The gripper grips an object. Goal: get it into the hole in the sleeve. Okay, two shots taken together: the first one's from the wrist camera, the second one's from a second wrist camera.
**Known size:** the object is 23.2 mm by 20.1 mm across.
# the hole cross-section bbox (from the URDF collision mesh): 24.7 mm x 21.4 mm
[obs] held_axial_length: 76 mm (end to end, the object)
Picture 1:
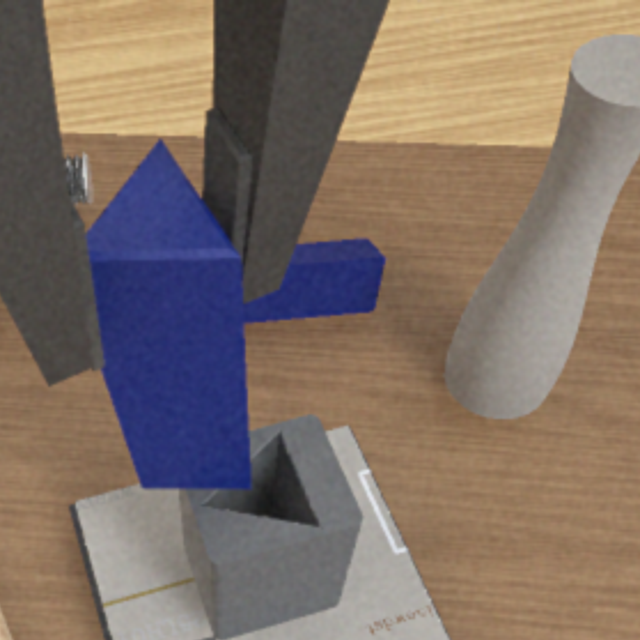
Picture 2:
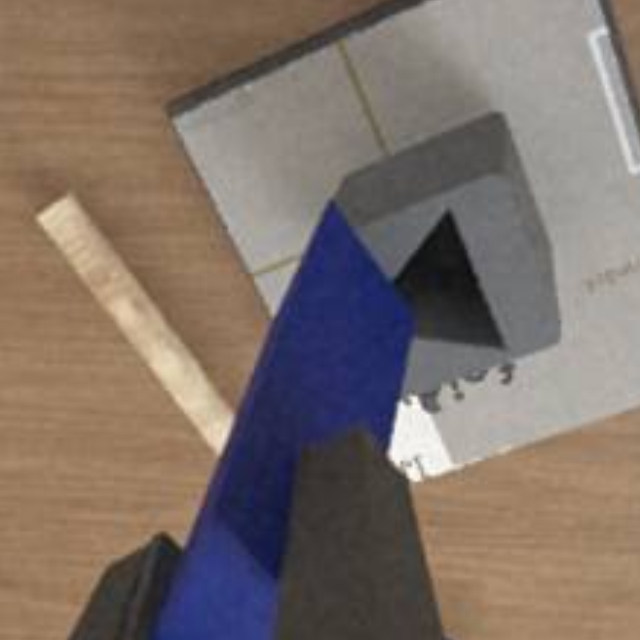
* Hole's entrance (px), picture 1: [266, 486]
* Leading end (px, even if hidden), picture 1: [198, 461]
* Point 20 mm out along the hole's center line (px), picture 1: [270, 432]
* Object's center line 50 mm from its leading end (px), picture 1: [173, 326]
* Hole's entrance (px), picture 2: [436, 297]
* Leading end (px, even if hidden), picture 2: [340, 277]
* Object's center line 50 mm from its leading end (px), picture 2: [279, 470]
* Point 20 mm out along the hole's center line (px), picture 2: [429, 346]
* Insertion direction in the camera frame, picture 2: [0.07, -0.55, 0.83]
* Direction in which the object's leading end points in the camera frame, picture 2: [0.10, -0.65, 0.75]
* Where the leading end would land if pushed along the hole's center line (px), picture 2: [342, 272]
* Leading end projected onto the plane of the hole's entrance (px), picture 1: [198, 467]
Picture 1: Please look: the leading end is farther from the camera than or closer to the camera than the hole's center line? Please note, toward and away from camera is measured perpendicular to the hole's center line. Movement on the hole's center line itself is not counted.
Farther
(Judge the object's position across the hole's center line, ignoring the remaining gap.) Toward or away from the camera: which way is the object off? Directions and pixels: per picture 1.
Away from the camera
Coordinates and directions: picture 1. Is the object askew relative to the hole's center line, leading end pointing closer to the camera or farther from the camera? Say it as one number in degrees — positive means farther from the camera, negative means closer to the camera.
8
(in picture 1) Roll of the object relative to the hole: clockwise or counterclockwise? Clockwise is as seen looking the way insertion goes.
Counterclockwise
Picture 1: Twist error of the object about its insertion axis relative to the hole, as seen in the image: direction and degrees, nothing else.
counterclockwise 10°
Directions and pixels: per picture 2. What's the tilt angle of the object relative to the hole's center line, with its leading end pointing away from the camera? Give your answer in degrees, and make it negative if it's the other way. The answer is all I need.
-8
